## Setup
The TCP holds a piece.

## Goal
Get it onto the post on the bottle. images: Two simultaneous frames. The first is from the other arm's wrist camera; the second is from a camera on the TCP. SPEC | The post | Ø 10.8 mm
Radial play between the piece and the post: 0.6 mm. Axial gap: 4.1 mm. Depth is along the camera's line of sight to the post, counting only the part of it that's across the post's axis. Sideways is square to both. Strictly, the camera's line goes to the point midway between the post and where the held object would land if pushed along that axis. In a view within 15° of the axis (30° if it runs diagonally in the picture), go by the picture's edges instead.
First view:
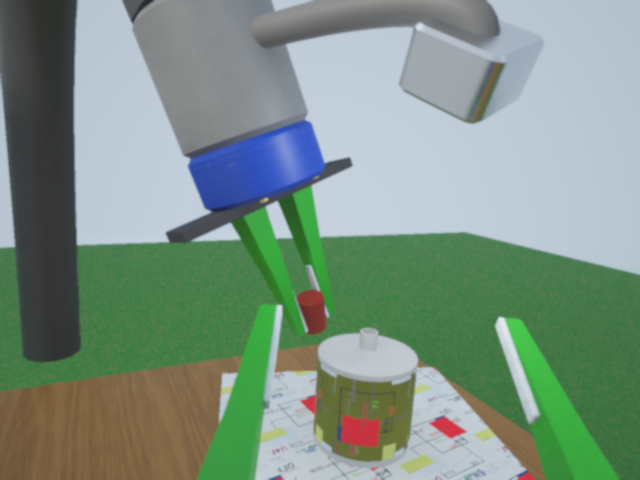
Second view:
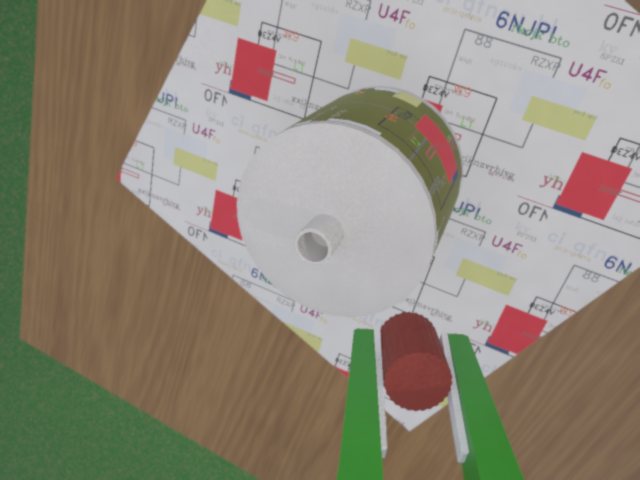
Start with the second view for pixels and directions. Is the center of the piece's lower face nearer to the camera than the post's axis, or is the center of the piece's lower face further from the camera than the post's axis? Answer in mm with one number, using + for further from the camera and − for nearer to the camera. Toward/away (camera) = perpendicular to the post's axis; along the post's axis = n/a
6.3
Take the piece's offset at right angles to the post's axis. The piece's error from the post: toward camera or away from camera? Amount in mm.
Away from camera, 6.3 mm.
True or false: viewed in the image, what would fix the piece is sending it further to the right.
False
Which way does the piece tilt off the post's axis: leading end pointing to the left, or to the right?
Left
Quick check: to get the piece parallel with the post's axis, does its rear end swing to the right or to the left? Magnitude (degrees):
14° left
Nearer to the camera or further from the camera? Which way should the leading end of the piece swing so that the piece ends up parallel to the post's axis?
Nearer
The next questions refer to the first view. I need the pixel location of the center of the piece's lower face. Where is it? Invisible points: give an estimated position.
[313, 325]
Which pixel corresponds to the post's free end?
[369, 331]
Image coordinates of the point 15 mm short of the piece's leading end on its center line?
[311, 305]
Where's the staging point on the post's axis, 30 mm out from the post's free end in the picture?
[373, 283]
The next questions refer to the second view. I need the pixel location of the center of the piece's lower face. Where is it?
[407, 338]
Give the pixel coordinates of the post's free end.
[312, 247]
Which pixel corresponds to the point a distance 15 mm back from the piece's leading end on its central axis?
[414, 369]
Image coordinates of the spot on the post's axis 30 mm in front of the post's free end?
[263, 303]
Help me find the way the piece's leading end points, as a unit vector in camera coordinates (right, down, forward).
[0.02, -0.32, 0.95]
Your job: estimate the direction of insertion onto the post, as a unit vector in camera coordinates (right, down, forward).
[0.35, -0.41, 0.84]
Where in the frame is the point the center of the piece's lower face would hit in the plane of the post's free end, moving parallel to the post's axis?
[410, 329]
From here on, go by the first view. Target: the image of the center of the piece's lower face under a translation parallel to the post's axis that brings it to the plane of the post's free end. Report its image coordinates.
[313, 332]
